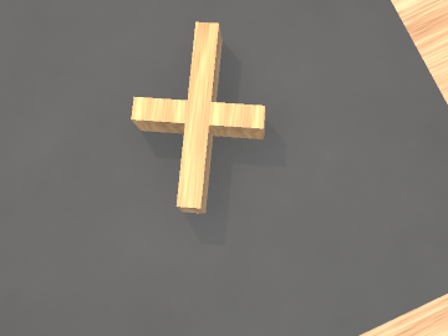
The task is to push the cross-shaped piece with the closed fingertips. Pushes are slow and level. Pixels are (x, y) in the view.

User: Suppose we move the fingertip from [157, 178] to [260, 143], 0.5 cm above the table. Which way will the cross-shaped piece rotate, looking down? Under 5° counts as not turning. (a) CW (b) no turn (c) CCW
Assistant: c
